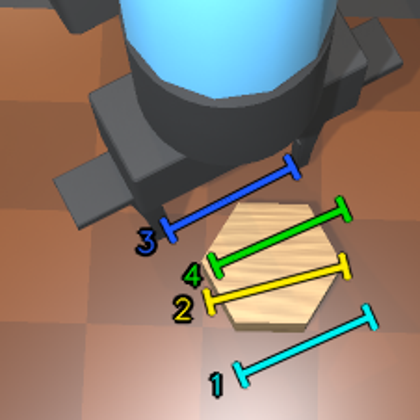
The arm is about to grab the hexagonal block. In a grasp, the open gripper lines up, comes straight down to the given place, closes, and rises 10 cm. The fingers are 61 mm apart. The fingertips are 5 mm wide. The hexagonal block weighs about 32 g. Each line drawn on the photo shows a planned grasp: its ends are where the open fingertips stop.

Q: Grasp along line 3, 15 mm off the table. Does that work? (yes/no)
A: no
